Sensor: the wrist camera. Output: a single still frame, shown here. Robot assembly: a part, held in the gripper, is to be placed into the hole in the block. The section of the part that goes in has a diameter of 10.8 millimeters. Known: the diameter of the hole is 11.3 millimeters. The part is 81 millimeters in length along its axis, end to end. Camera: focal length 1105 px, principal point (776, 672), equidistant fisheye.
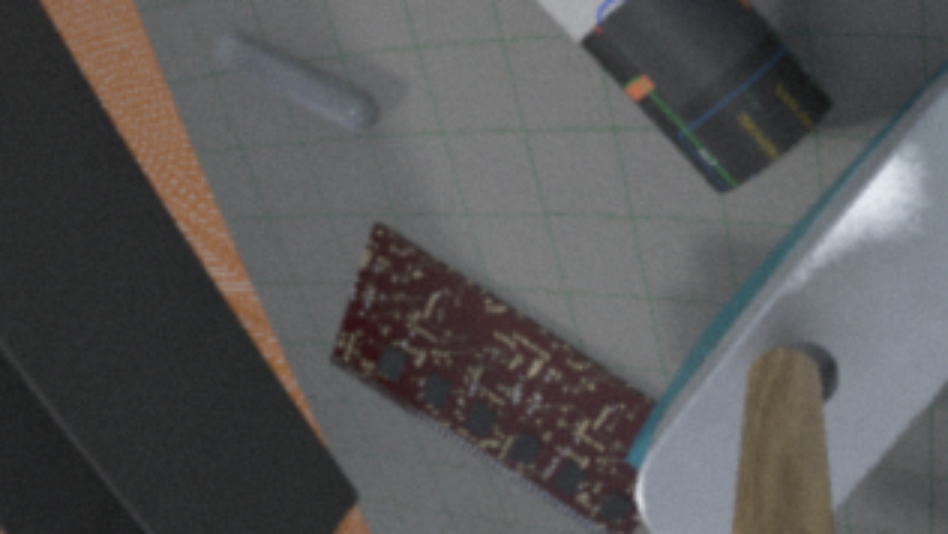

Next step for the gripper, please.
Tilt the part's back end 3° toward the top of the picture, pivoting on its tip. Shift the part 3 mm right and 2 mm toward the bottom of the picture. Then push it straight in.
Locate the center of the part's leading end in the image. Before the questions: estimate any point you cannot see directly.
(783, 380)
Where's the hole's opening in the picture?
(802, 376)
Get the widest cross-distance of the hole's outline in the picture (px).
73 px
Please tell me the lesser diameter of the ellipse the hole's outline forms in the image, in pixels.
69 px
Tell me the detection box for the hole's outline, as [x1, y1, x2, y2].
[766, 341, 839, 410]
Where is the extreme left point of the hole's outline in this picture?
(766, 376)
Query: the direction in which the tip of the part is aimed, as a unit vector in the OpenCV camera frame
[0.01, -0.55, 0.84]
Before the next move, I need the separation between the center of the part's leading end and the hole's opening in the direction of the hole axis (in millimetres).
10 mm
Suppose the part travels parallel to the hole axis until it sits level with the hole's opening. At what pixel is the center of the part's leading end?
(784, 362)
